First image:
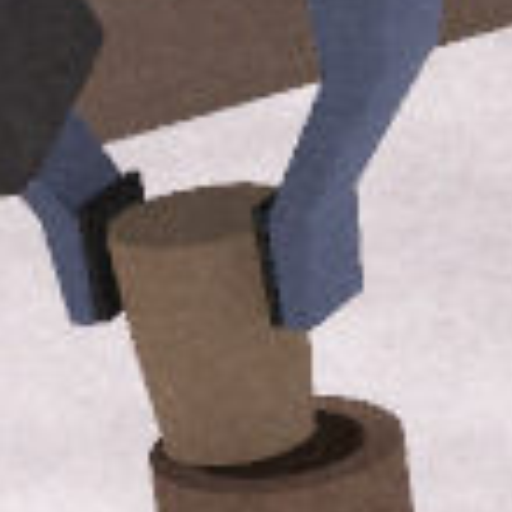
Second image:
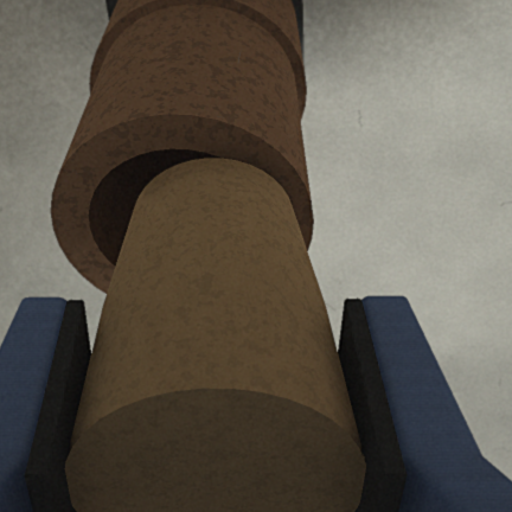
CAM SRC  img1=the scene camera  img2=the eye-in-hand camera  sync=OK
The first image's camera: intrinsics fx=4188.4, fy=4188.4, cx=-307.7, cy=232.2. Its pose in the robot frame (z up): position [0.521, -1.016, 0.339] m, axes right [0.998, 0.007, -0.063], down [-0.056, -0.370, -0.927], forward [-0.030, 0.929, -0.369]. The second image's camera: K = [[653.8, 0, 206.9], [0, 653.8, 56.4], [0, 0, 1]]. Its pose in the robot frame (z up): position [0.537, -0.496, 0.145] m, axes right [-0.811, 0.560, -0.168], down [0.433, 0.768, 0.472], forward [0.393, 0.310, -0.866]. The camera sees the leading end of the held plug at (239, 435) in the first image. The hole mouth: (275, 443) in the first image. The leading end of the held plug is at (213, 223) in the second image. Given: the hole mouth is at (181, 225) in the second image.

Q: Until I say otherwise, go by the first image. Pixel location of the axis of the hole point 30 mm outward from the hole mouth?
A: (250, 254)
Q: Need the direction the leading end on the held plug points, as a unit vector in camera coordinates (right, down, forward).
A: [0.20, 0.94, 0.28]
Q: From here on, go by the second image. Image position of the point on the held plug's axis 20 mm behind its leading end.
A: (214, 346)
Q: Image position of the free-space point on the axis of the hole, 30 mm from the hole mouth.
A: (156, 427)
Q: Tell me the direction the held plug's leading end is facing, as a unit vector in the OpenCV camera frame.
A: [0.00, -0.47, 0.88]
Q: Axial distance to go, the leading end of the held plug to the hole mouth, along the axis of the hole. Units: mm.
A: 1.7 mm
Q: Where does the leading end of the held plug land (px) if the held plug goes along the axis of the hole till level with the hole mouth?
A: (214, 215)
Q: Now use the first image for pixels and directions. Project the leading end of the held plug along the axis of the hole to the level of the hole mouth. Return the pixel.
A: (241, 446)
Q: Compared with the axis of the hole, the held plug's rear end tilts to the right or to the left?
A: Left
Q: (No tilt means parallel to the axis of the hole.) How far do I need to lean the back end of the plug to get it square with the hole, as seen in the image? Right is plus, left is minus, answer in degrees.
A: 2°
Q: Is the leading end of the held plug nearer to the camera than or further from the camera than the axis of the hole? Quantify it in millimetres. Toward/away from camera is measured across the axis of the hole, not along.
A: 0.7 mm further
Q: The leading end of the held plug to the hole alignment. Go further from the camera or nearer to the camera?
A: Nearer
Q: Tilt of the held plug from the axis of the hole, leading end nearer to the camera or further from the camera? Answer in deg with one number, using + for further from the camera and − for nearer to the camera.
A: -1
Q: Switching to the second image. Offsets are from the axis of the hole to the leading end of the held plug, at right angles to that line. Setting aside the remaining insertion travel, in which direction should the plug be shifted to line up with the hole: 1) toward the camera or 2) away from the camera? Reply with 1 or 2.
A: 2
